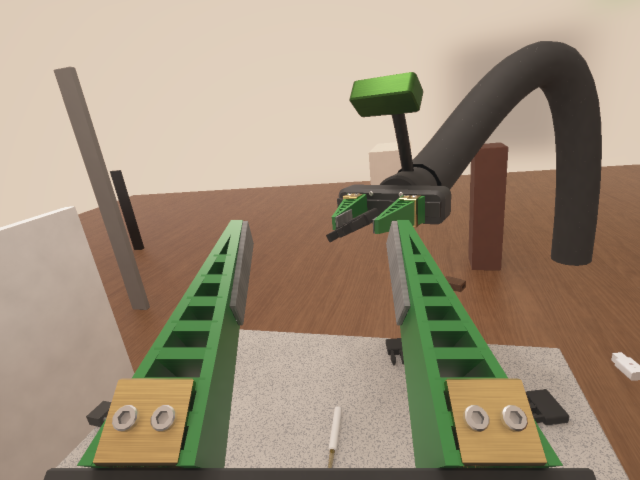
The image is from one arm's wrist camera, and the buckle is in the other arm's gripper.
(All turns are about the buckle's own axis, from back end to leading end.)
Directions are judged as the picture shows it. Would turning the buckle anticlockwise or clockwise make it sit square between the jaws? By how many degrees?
27° clockwise

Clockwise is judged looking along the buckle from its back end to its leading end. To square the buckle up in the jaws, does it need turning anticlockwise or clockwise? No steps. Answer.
anticlockwise

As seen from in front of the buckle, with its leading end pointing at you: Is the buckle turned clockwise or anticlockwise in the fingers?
anticlockwise
